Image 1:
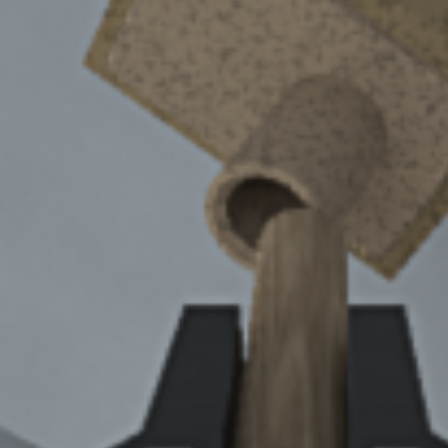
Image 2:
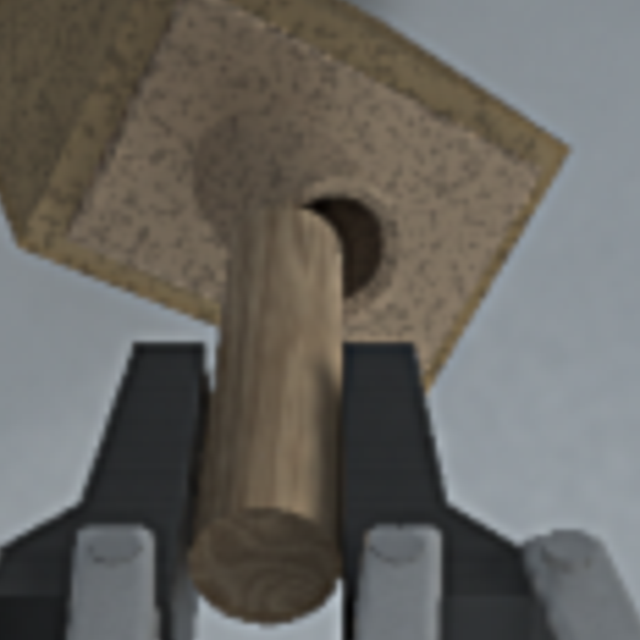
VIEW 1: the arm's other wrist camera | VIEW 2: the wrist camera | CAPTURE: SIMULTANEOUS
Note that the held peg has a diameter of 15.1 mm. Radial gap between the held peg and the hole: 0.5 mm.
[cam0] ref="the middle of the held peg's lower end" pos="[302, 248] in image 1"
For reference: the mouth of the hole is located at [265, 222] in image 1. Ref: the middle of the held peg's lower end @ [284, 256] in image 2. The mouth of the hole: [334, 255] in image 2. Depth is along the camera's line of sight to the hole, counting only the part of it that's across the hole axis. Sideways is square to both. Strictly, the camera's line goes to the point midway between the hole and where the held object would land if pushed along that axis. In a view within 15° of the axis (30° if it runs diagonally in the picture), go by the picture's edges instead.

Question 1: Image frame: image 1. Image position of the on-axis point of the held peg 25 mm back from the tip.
[298, 326]
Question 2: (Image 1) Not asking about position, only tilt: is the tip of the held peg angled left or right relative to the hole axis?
Left
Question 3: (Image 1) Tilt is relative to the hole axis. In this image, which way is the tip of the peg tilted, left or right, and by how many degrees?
Left, 13 degrees
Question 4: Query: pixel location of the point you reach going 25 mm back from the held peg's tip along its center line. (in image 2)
[278, 354]
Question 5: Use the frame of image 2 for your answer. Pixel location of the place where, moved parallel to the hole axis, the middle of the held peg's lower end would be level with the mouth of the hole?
[278, 249]
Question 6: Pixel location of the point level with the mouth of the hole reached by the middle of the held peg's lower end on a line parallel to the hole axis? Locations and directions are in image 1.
[308, 240]
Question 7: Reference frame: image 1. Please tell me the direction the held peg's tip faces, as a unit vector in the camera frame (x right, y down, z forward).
[0.00, -0.58, 0.82]
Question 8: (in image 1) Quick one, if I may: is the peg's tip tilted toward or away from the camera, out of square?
Away
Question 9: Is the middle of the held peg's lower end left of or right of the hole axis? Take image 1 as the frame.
Right
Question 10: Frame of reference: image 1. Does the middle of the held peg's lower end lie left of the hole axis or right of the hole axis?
Right
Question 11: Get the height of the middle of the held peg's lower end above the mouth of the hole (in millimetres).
3
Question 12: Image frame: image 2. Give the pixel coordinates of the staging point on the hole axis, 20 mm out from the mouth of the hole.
[384, 312]
